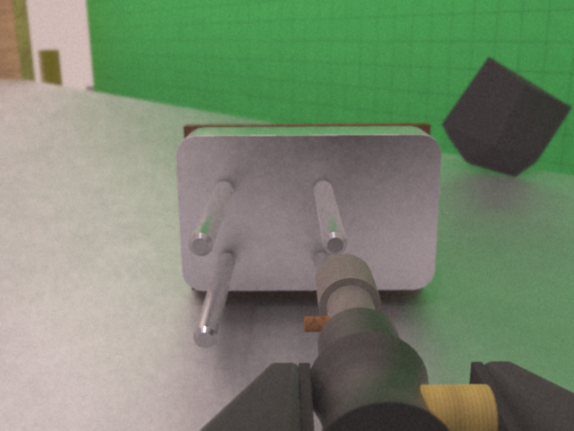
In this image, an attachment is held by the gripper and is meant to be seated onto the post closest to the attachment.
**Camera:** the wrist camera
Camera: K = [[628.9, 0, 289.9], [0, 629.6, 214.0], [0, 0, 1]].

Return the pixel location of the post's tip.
(335, 245)

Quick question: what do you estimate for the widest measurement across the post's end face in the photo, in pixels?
16

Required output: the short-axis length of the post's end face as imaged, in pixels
15

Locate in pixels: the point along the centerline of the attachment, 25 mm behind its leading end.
(355, 332)

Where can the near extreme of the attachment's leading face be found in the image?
(338, 254)

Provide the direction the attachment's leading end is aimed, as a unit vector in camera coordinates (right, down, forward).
[0.00, -0.27, 0.96]

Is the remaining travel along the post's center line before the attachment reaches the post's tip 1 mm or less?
no

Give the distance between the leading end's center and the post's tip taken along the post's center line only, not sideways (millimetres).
23.6

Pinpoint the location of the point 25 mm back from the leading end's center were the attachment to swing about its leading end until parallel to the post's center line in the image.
(355, 332)

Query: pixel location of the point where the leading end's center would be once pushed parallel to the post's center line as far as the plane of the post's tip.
(336, 245)

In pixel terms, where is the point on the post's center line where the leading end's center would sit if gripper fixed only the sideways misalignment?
(343, 280)

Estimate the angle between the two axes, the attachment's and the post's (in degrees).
0.1
